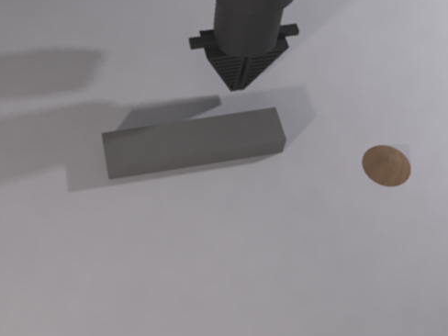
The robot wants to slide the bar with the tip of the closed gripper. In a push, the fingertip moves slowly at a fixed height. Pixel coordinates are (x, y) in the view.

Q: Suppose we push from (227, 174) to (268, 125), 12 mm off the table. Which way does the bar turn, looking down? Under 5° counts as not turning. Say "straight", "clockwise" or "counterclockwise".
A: counterclockwise
